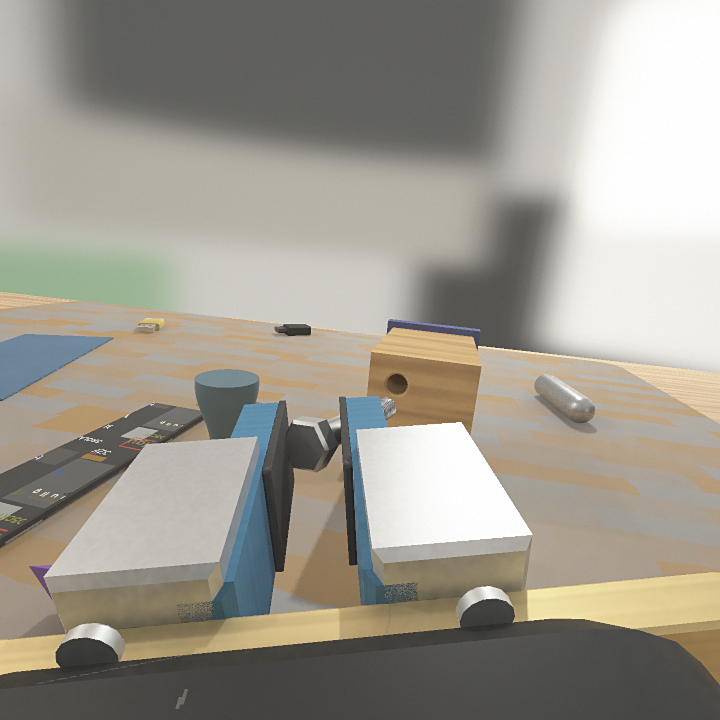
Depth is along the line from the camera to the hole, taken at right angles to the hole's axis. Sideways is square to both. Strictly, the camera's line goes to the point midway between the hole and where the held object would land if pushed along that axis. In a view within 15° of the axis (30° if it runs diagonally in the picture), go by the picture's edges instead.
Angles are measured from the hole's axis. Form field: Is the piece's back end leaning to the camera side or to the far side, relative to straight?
The back end leans 2° to the camera side.
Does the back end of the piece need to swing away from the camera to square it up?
Yes
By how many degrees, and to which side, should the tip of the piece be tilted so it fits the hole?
16° to the left
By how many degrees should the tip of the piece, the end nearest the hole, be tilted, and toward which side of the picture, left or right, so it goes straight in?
16° to the left
